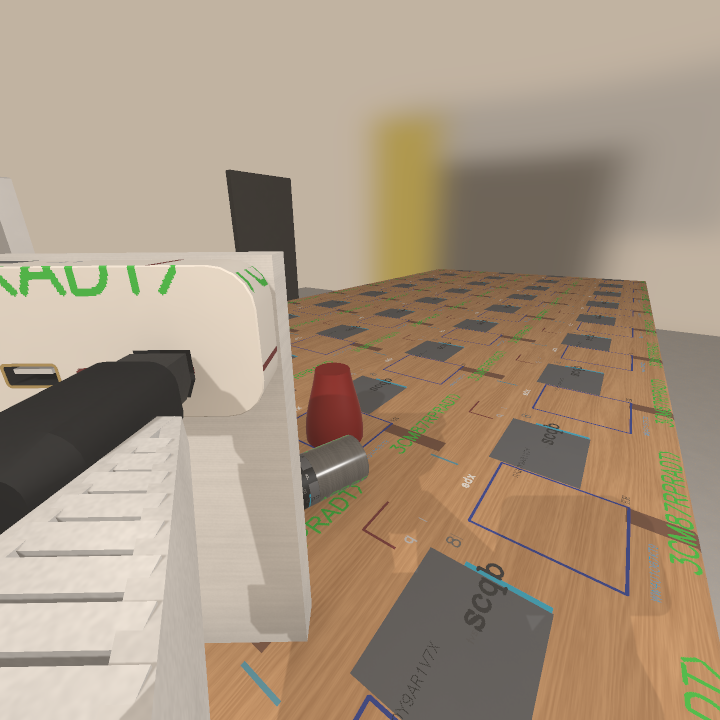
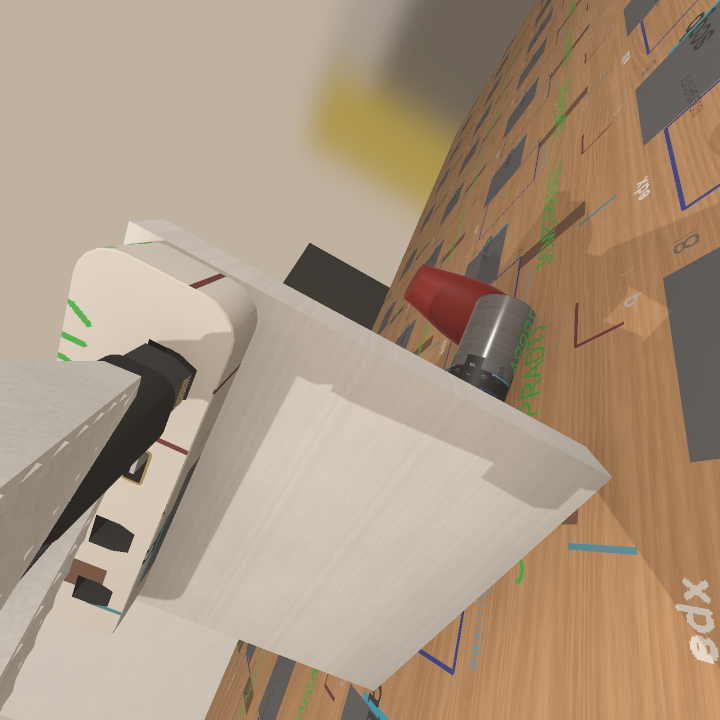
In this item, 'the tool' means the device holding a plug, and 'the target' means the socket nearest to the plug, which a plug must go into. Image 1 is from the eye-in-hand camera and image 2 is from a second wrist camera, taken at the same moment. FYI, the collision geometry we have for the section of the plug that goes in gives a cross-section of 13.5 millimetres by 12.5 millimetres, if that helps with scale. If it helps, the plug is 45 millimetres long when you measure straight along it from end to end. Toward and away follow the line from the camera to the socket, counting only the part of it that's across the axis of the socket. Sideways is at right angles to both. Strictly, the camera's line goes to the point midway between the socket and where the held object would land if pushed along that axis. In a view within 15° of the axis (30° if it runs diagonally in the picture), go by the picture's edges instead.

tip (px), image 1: [163, 376]
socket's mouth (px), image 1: [166, 374]
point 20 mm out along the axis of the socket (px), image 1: [115, 413]
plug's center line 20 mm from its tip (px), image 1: [110, 417]
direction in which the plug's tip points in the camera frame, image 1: [-0.01, -0.35, 0.94]
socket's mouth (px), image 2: [167, 373]
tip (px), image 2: [163, 376]
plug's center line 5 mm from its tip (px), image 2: [151, 385]
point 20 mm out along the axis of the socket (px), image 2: [109, 416]
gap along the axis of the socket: 1.5 mm
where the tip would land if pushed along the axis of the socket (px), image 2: [167, 373]
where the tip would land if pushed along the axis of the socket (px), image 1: [166, 374]
